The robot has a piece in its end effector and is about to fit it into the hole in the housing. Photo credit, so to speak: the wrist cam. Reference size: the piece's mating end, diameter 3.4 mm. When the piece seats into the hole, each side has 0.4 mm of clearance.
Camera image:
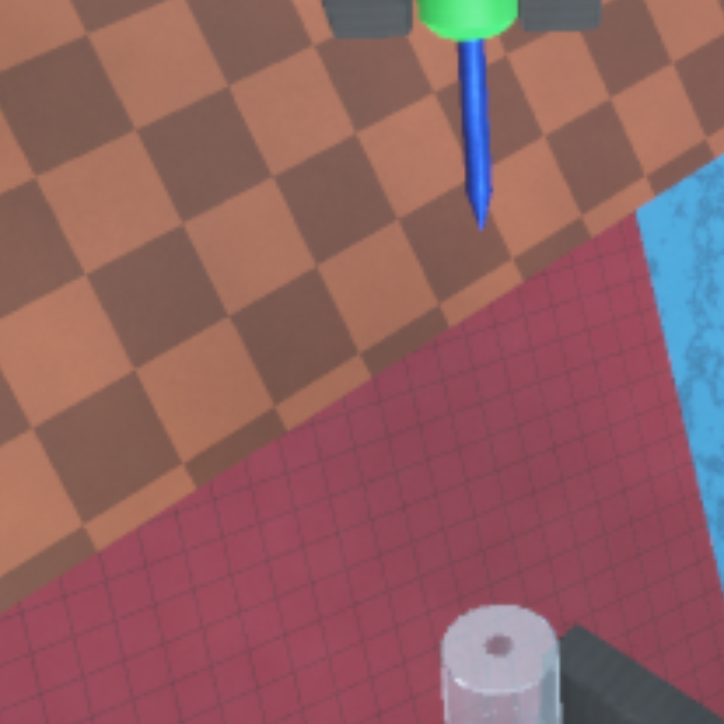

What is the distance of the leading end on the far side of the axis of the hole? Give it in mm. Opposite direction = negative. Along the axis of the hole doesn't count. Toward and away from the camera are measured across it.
2
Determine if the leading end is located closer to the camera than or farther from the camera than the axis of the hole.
farther
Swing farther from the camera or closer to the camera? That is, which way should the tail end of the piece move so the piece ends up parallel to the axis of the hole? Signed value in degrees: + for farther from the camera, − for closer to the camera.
0
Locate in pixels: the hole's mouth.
(498, 645)
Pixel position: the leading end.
(481, 227)
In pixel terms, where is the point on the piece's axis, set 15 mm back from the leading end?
(475, 119)
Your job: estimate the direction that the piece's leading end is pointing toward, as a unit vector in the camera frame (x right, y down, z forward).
[0.05, 0.94, 0.35]
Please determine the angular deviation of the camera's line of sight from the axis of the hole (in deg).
46
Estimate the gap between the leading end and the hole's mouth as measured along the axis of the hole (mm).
67
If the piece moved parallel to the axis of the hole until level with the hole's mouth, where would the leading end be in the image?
(504, 636)
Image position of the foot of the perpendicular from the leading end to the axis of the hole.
(474, 233)
